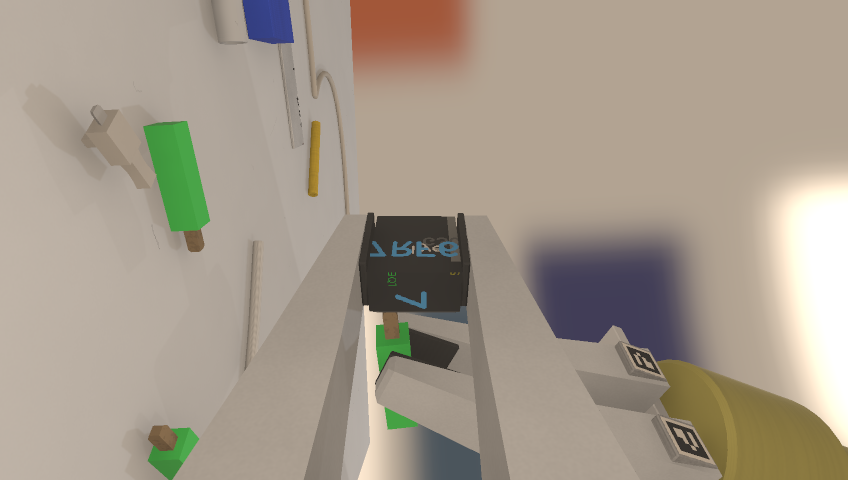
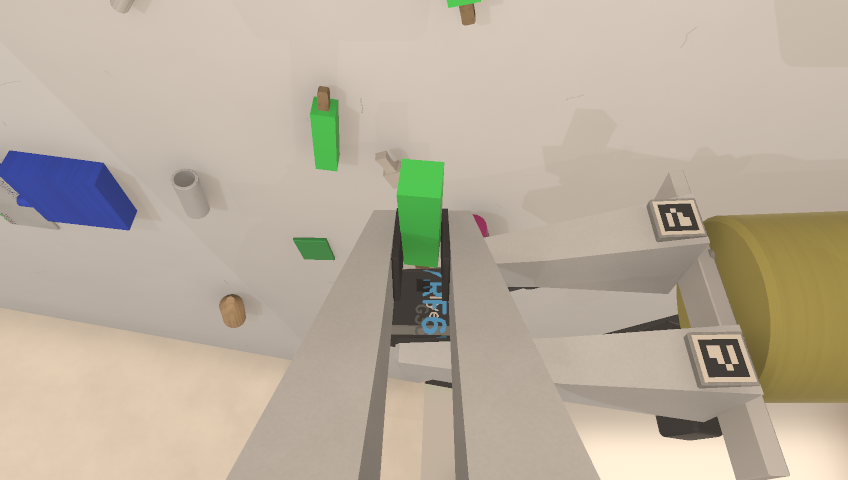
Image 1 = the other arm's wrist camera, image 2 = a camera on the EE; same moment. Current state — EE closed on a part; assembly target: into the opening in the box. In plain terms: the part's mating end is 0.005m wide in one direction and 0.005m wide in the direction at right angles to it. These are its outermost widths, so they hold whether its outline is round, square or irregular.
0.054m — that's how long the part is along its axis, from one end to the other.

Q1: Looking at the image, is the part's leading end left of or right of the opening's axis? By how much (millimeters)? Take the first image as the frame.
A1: Left, 3.4 mm

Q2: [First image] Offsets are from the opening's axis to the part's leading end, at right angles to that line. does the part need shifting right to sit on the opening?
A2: yes

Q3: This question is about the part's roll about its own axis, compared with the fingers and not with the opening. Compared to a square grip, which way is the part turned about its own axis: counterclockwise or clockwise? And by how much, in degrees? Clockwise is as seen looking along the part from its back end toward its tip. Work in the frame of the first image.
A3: Clockwise, 5.6°

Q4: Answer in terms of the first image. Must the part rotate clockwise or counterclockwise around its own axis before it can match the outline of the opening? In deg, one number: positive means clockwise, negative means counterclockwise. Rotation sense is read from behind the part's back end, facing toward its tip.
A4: -5.0

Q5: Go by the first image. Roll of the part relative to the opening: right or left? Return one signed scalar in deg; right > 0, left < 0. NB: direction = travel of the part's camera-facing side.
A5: +5.0

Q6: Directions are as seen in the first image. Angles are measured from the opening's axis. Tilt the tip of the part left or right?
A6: Right

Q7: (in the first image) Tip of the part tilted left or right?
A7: Left
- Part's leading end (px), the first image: x=389, y=309
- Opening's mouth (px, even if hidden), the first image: x=398, y=283
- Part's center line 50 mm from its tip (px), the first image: x=401, y=408
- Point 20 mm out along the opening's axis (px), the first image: x=399, y=329
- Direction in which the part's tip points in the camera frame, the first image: [-0.06, -0.86, -0.50]
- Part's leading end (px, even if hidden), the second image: x=423, y=264
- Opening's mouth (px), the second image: x=422, y=285
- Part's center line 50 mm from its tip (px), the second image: x=421, y=187
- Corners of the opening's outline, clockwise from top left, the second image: x=416, y=279, x=429, y=279, x=429, y=291, x=415, y=291
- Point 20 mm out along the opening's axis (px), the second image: x=422, y=260
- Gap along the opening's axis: 10.8 mm
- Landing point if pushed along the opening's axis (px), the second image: x=423, y=277
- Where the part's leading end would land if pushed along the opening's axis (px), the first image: x=388, y=283

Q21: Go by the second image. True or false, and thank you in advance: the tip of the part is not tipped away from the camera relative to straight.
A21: False

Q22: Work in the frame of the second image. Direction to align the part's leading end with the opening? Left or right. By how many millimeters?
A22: Left, 0.2 mm
